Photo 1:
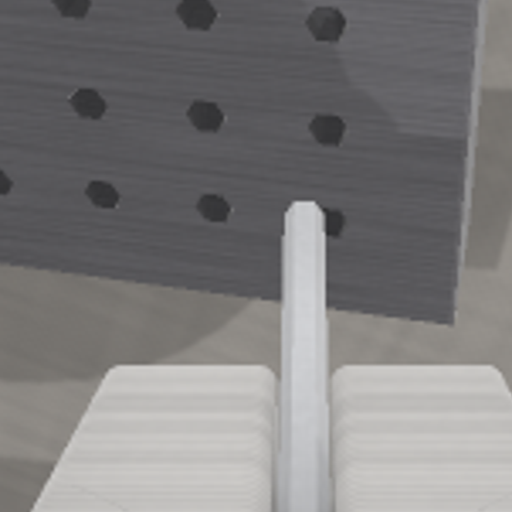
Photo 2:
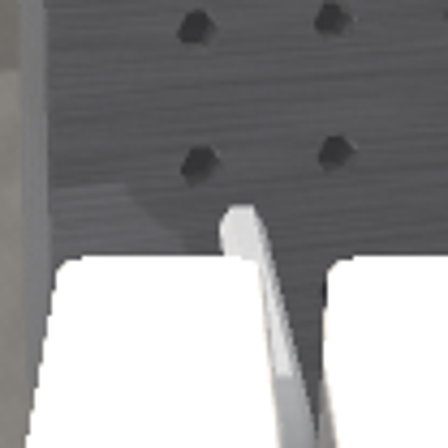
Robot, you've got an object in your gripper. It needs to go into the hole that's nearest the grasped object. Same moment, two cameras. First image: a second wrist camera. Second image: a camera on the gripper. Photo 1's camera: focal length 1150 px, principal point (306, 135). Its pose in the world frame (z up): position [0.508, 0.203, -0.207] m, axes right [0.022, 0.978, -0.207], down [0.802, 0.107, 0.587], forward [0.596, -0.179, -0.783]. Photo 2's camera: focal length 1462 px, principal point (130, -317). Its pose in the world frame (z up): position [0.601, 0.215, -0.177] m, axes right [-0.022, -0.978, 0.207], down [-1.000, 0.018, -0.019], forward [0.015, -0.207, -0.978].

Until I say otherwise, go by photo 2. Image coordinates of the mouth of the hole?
(203, 168)
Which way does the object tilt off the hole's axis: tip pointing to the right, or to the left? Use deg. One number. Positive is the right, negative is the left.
12
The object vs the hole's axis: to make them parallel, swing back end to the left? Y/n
no
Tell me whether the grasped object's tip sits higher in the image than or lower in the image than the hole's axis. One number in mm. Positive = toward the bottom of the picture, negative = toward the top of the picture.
0.4
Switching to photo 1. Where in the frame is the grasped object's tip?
(304, 213)
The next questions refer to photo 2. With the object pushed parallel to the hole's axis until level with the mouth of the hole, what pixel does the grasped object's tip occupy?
(198, 173)
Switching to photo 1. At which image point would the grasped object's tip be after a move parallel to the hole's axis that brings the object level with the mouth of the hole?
(332, 126)
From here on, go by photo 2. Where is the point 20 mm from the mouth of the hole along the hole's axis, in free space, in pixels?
(286, 267)
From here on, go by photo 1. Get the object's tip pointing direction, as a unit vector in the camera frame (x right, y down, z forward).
[0.00, -0.59, 0.81]
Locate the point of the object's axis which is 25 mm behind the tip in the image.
(303, 489)
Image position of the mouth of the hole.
(328, 129)
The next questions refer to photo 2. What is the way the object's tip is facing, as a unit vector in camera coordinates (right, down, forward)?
[0.00, 0.01, 1.00]
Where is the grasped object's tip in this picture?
(241, 225)
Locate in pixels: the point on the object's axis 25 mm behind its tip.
(279, 407)
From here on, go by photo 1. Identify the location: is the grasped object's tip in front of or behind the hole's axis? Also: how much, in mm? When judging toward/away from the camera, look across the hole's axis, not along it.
in front, 0.4 mm
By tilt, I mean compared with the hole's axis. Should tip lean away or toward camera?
toward
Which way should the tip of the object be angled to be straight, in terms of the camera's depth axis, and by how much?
Toward the camera, 4°
